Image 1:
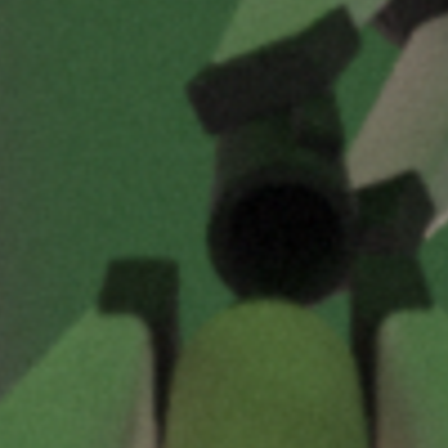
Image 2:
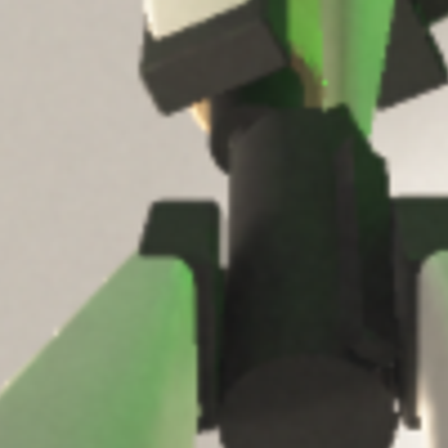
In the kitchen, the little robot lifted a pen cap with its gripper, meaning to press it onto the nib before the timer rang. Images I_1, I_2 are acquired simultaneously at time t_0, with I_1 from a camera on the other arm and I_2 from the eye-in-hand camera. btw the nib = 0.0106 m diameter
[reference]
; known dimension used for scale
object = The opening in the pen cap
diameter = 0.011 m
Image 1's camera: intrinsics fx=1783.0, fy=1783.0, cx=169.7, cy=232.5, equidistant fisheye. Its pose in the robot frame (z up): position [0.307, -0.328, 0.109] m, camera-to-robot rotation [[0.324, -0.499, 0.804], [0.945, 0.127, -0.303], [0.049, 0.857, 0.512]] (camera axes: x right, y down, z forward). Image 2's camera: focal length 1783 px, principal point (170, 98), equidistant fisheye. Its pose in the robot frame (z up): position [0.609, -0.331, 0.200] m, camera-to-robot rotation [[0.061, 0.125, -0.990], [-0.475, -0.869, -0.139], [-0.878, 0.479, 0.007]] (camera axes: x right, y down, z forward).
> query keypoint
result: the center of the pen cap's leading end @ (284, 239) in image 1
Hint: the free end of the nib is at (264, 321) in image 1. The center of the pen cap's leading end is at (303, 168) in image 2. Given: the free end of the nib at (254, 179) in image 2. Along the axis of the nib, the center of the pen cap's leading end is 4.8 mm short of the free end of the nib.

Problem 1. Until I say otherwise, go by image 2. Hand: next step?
Move the pen cap 4.8 mm to the left and 4.3 mm further from the camera. Then push it straight on.
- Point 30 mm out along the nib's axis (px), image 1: (263, 234)
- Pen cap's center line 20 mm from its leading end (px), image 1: (281, 188)
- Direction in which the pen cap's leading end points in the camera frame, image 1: [-0.05, 0.26, -0.97]
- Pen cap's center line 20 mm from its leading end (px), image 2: (305, 289)
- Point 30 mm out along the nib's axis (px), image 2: (249, 364)
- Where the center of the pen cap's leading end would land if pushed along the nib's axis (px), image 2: (302, 143)
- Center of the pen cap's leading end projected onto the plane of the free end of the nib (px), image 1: (284, 254)
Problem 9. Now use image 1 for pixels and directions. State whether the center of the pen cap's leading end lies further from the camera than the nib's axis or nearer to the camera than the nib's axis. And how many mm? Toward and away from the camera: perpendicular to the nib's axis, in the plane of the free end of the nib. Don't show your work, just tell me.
6.2 mm nearer
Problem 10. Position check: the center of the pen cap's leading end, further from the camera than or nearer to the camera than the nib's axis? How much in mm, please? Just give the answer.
6.2 mm nearer
